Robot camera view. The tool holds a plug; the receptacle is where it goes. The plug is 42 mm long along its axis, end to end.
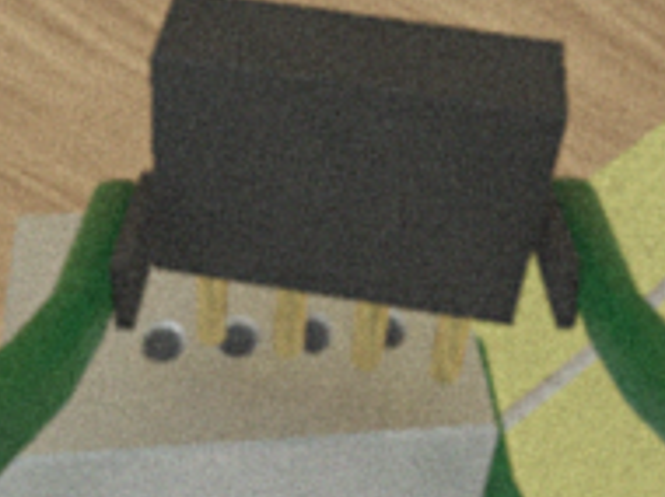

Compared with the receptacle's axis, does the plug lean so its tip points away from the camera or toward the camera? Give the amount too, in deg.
1.1° toward

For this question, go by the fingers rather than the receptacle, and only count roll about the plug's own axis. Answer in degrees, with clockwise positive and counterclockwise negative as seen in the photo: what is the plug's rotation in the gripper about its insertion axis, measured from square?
+7.2°

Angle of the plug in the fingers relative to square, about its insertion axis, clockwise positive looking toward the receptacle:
+7.2°

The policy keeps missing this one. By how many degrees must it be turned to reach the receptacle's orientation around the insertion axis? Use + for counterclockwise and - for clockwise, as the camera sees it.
13.8°

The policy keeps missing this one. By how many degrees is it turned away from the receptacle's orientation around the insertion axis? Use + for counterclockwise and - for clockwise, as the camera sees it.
-13.8°

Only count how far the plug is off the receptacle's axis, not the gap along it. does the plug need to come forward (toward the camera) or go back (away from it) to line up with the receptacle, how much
back, 4 mm

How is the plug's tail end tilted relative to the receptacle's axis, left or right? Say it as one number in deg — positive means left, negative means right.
-0.7

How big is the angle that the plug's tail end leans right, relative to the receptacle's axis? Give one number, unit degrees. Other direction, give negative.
0.7

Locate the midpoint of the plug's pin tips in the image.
x=326, y=351

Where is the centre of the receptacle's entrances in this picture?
x=274, y=335

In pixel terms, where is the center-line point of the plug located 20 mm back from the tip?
x=341, y=222

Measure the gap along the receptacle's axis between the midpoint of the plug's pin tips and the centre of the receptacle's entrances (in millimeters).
5

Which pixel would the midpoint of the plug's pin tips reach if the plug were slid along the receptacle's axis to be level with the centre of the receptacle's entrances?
x=323, y=376

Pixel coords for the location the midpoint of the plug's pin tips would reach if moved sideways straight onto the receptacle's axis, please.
x=276, y=310
